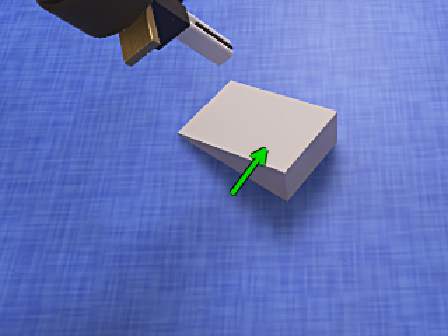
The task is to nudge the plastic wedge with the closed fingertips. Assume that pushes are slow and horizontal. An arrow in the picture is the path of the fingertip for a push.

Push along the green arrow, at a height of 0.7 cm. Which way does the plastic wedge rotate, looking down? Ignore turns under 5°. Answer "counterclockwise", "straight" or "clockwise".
straight
